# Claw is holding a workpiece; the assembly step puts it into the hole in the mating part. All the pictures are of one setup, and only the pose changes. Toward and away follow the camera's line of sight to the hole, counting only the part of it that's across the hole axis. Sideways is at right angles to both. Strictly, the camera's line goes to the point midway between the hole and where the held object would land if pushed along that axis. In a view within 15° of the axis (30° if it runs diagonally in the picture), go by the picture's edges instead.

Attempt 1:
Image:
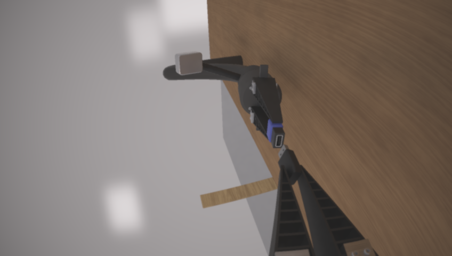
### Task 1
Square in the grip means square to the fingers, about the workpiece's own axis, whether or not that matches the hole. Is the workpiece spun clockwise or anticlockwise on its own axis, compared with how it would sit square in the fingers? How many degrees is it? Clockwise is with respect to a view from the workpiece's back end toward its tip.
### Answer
clockwise, 19.8°

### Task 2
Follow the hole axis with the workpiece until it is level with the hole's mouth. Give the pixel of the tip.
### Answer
(278, 139)

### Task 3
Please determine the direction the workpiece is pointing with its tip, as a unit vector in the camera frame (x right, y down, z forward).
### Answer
[0.00, -0.47, 0.88]

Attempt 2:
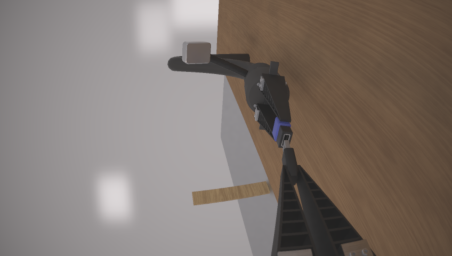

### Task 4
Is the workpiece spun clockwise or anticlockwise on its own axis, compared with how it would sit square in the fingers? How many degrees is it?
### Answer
anticlockwise, 3.3°

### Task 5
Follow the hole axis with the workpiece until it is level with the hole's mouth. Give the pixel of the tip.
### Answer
(284, 140)

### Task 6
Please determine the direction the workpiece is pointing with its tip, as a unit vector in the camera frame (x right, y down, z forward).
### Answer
[0.06, -0.64, 0.77]

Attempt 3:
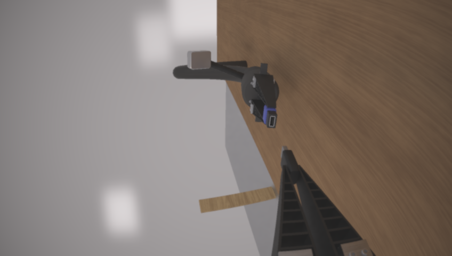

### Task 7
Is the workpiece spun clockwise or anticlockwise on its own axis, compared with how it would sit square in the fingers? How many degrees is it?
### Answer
0.0°

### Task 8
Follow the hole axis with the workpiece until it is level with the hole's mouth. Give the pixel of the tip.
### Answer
(272, 123)

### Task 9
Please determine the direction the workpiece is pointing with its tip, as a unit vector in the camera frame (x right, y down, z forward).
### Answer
[0.04, -0.42, 0.91]

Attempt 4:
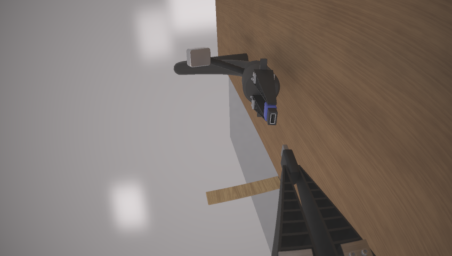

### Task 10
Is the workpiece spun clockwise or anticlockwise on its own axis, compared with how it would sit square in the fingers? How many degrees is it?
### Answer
0.0°

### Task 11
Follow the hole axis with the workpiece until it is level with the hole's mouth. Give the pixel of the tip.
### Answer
(272, 118)

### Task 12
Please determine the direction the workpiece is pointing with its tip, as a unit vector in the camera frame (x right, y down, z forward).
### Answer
[0.04, -0.47, 0.88]

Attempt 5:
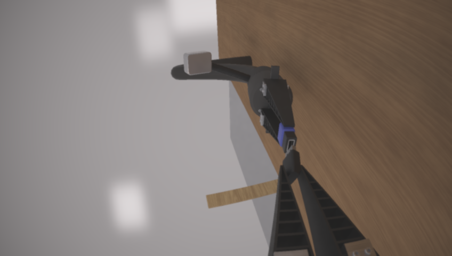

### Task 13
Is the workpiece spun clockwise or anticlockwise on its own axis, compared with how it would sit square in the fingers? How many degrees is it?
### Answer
clockwise, 24.3°

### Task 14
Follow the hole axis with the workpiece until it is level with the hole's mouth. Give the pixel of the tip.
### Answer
(289, 145)

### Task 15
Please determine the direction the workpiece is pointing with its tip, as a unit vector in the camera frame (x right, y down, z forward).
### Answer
[0.24, -0.45, 0.86]

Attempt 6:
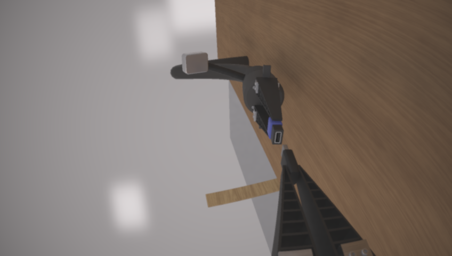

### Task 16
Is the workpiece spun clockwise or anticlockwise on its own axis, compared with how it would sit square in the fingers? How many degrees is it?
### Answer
0.0°

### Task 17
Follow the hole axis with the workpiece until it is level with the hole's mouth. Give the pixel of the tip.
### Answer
(278, 134)

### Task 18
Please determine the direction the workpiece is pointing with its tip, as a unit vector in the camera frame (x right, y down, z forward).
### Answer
[0.04, -0.47, 0.88]

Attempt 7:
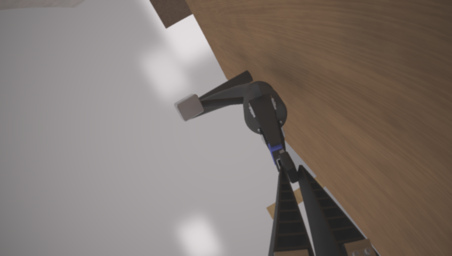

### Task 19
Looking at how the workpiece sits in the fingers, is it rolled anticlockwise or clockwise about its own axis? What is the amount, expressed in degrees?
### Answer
anticlockwise, 26.6°

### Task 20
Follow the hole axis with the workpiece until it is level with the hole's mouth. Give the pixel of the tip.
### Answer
(283, 154)

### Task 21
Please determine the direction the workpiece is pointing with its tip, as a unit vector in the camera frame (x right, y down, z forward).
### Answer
[0.06, -0.28, 0.96]

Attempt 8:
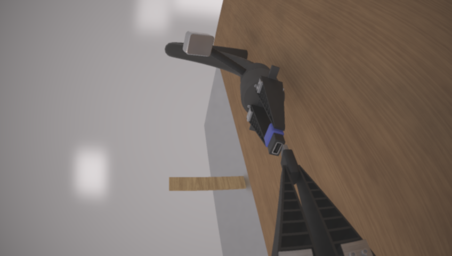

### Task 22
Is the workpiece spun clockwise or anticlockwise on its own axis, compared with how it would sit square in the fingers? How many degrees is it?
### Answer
0.0°

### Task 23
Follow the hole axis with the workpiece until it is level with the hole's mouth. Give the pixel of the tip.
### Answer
(282, 145)

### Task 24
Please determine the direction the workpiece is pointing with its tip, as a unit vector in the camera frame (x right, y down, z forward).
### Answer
[0.04, -0.47, 0.88]
